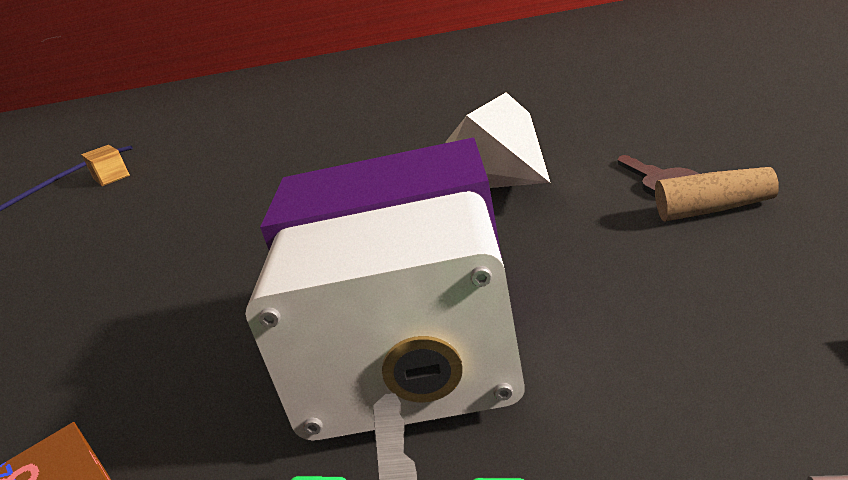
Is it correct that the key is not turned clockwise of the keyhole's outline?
No

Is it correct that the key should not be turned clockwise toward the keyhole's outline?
Yes

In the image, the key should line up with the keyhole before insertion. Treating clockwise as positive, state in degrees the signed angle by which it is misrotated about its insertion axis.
+13.2°

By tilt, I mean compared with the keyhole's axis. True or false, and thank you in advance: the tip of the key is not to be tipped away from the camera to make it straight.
False

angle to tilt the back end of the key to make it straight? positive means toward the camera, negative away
+6.7°

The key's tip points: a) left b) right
a

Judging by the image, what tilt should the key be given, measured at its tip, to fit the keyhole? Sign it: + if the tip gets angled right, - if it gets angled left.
5.7°

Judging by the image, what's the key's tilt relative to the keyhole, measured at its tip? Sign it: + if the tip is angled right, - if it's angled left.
-5.7°

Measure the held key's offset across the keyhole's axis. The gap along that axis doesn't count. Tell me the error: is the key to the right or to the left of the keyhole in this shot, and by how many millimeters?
To the left, 7.7 millimeters

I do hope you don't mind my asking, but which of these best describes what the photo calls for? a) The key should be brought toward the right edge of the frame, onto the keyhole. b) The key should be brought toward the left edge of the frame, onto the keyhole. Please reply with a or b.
a
